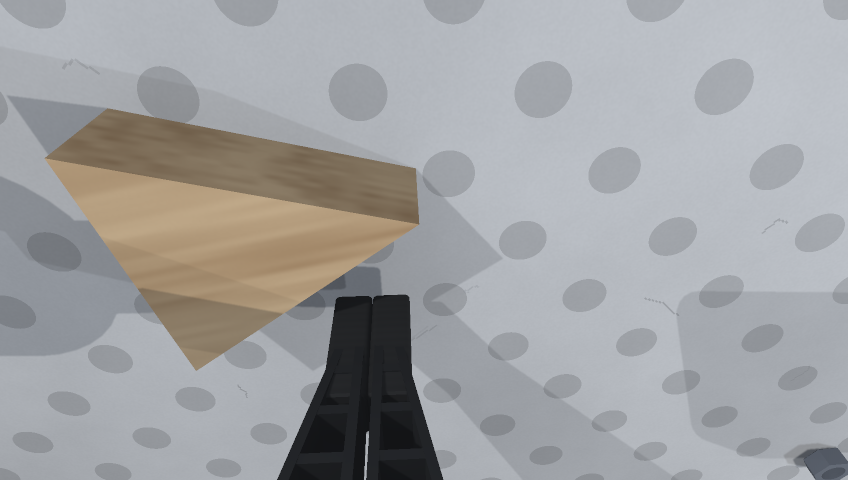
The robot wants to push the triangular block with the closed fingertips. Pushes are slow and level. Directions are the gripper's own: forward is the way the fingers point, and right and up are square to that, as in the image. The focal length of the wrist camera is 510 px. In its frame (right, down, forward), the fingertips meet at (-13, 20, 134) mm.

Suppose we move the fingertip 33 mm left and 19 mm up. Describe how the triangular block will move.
It slides, and turns clockwise by about 35° (seen from above).

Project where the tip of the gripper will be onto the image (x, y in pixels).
(231, 260)

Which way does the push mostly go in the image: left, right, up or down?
left
